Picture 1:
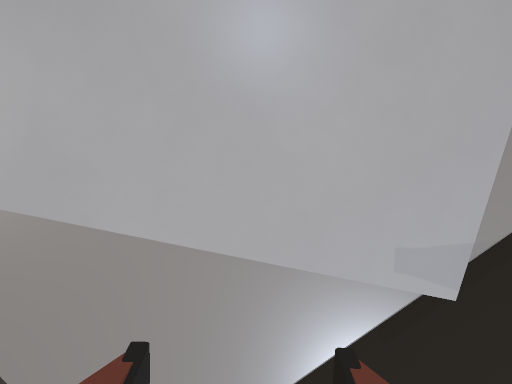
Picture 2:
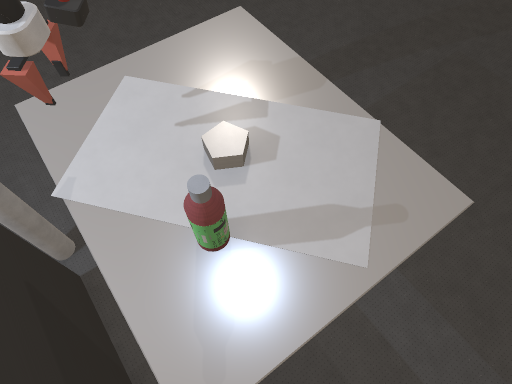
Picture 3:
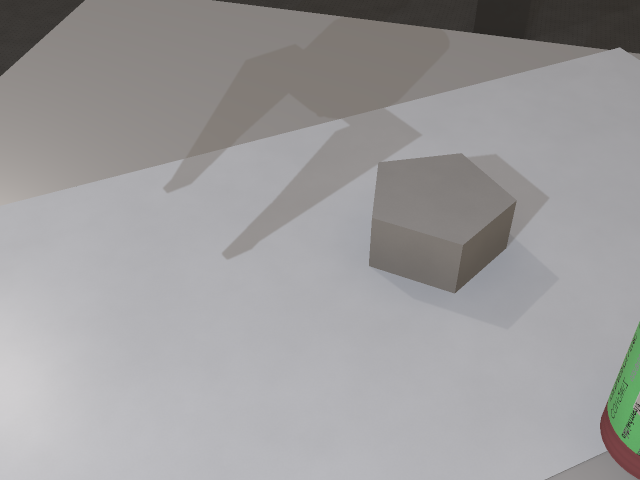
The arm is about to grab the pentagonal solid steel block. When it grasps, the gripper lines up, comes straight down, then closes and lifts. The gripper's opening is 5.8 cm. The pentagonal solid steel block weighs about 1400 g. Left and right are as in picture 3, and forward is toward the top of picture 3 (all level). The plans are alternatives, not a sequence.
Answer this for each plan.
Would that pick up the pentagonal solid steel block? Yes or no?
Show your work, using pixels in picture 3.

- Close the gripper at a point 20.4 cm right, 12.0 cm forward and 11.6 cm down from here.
Open fingertips: [367, 225] and [430, 280]
Their height above the table: 0.9 cm
Way in: a finger hits the pentagonal solid steel block at [375, 185].
Answer: No

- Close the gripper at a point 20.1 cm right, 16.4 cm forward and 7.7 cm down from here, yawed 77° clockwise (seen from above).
Open fingertips: [360, 175] and [420, 133]
Their height above the table: 4.7 cm
Way in: clear.
Between the pads: nothing. They close 1.0 cm short of it.
Answer: No
